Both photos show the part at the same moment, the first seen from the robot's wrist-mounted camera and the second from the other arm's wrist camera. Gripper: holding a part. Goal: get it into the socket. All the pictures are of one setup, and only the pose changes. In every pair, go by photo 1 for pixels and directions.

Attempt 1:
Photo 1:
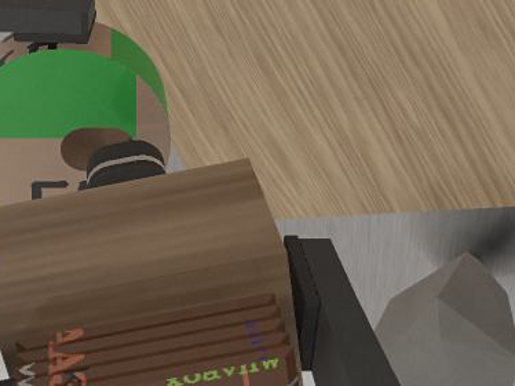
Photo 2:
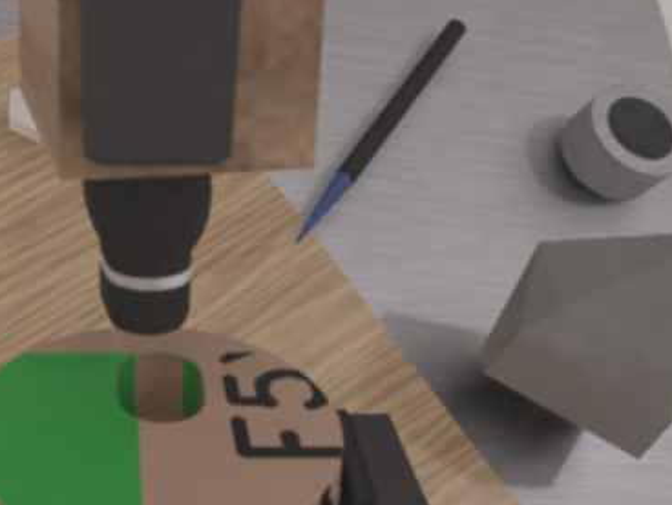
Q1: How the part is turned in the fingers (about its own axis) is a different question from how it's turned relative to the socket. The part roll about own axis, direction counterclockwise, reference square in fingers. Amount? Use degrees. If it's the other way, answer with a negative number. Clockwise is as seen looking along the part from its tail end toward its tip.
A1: 11
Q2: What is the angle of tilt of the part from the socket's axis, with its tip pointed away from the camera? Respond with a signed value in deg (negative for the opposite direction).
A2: 0
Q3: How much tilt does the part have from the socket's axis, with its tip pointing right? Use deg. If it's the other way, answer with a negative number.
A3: -4

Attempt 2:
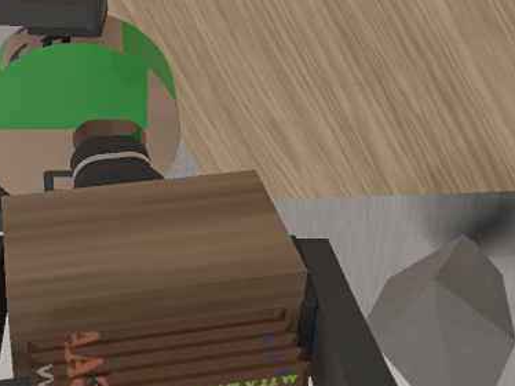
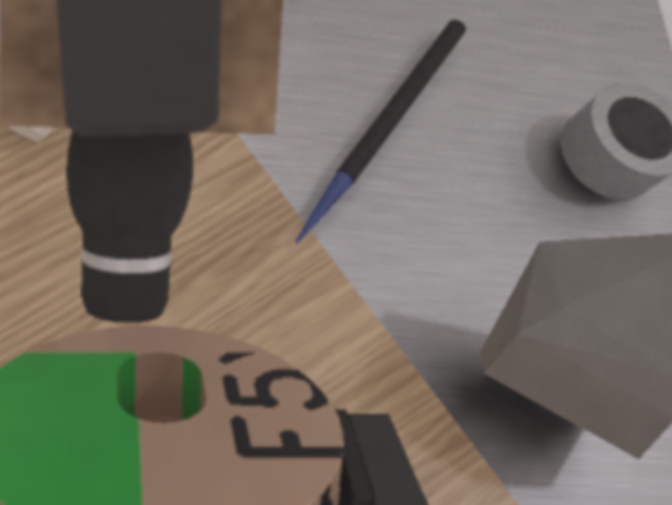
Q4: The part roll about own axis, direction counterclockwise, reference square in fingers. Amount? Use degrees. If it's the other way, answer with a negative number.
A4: 0
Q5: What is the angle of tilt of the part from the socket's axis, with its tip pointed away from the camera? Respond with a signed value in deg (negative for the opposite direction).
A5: -2
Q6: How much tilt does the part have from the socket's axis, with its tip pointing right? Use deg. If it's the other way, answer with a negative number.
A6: -9
